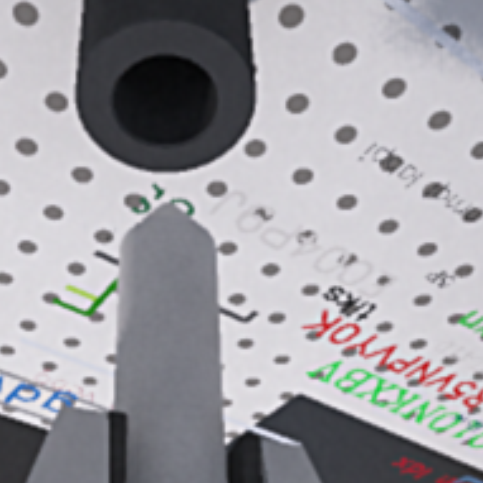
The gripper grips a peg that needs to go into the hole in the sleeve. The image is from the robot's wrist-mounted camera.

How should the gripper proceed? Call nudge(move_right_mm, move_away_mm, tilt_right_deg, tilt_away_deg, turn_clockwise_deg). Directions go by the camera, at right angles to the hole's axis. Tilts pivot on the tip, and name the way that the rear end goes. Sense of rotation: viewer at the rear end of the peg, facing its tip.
nudge(-0.3, 1.0, 0, 0, 0)
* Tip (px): (167,210)
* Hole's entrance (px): (165,103)
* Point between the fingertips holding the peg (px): (163,456)
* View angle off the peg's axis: 44°
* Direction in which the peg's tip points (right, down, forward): [0.00, -0.85, 0.53]
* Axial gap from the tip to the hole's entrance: 25.0 mm
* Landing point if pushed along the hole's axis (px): (167,98)
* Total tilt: 0°
